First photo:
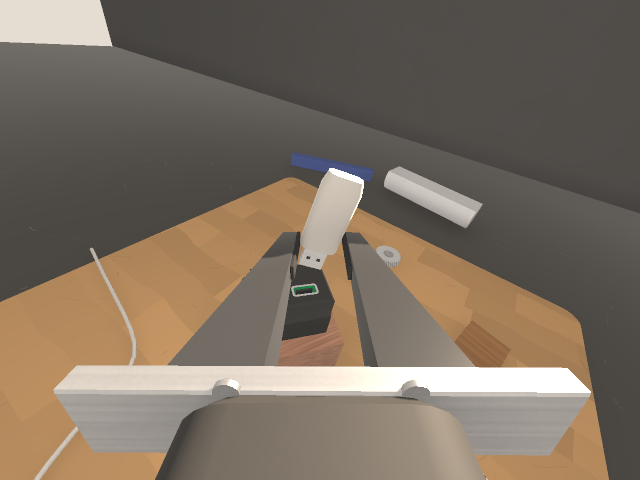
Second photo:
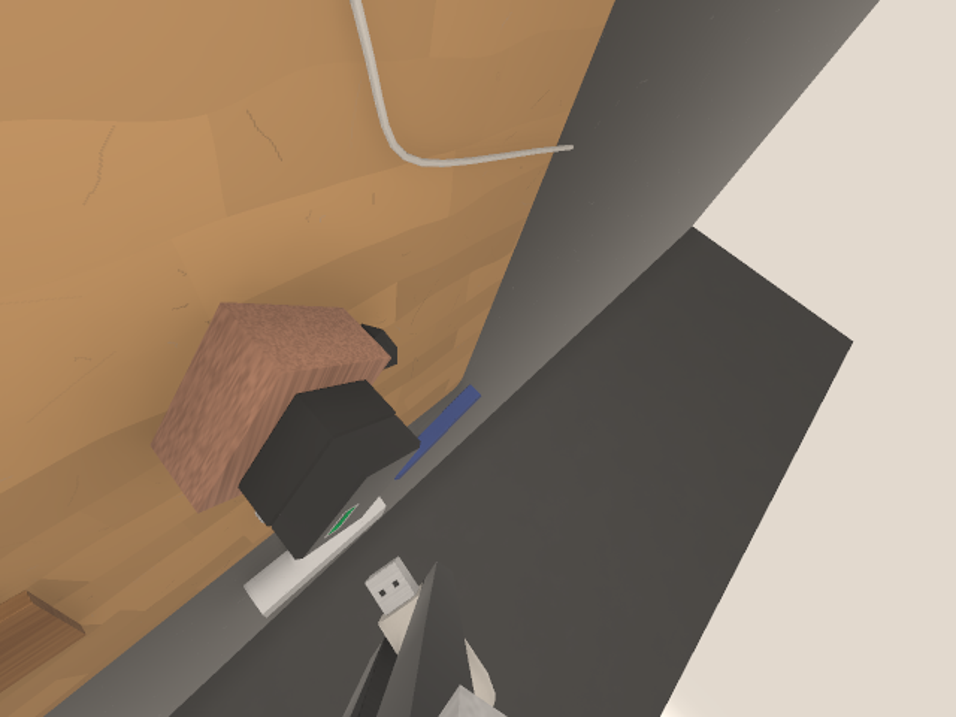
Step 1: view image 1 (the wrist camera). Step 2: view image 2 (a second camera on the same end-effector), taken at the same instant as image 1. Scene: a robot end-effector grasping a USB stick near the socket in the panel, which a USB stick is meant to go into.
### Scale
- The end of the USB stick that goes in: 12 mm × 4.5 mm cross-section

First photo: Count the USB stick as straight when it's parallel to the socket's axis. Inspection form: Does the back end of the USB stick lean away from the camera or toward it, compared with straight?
The back end leans 7° away from the camera.
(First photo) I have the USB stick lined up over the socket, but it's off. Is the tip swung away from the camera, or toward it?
Toward the camera.
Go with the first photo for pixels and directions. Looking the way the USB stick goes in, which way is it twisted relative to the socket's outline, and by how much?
Clockwise, 17°
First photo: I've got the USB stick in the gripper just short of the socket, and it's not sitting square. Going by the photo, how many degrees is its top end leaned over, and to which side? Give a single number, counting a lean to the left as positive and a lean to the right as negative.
-10°
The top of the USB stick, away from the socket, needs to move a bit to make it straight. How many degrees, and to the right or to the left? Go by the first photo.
10° to the left
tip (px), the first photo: (309, 264)
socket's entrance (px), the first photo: (304, 289)
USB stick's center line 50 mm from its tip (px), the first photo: (346, 176)
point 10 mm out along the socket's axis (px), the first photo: (307, 278)
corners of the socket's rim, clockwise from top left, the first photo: (293, 287), (314, 285), (316, 292), (295, 295)
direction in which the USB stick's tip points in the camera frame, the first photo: [-0.33, 0.79, 0.51]
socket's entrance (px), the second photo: (341, 520)
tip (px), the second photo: (381, 569)
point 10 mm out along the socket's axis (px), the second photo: (360, 544)
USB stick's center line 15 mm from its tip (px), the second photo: (408, 610)
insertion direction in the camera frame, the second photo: [-0.70, -0.67, 0.23]
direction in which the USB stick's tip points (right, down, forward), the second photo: [-0.59, -0.80, 0.11]
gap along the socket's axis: 20.2 mm
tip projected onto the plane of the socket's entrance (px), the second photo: (342, 520)
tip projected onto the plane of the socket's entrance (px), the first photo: (304, 289)
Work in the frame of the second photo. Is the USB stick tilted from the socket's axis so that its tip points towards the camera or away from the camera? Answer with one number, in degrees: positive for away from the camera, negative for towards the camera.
-11
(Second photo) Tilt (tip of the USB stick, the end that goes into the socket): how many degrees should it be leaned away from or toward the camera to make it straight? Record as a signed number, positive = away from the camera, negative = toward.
11°
